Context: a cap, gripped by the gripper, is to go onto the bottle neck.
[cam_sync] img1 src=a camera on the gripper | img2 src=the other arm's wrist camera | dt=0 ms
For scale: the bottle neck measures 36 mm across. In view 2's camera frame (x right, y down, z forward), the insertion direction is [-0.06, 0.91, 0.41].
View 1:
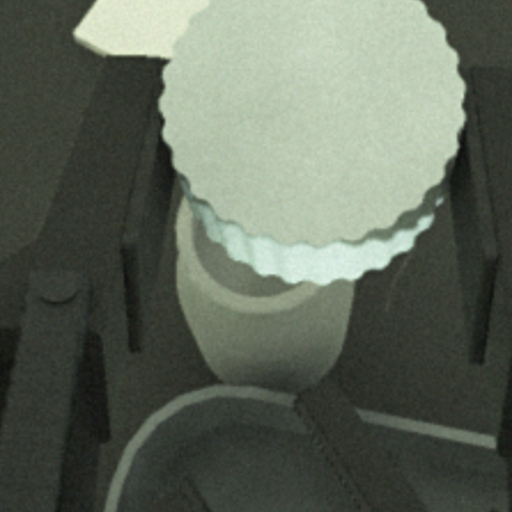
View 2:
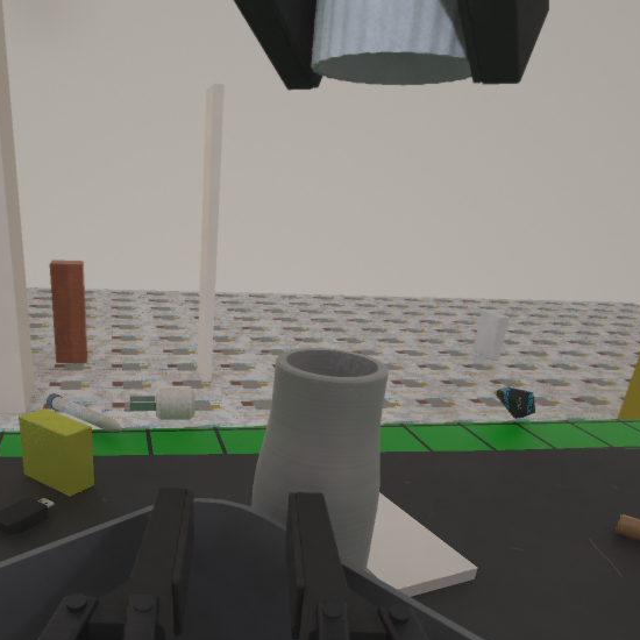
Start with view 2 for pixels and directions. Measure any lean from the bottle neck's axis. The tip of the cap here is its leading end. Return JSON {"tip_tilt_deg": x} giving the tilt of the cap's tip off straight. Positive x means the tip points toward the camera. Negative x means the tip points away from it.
{"tip_tilt_deg": 2}
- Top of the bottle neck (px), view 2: (331, 362)
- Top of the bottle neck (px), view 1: (260, 227)
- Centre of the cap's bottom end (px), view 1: (314, 147)
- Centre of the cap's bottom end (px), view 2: (395, 70)
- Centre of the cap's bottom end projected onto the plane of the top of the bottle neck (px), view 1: (310, 263)
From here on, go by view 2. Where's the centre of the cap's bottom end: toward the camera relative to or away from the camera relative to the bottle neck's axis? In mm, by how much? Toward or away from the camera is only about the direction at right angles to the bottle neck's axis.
11.4 mm toward
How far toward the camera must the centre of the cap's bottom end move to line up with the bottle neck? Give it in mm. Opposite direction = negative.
-11.4
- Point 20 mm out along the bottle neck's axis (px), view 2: (340, 299)
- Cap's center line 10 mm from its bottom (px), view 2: (401, 22)
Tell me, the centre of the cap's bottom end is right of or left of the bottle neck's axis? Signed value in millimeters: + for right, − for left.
6.4
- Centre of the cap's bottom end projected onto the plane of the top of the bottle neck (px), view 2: (351, 375)
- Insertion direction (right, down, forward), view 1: [0.00, 0.44, 0.90]
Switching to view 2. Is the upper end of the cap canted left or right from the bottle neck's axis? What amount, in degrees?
1° left
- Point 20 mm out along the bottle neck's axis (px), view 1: (257, 201)
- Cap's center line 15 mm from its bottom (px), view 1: (312, 112)
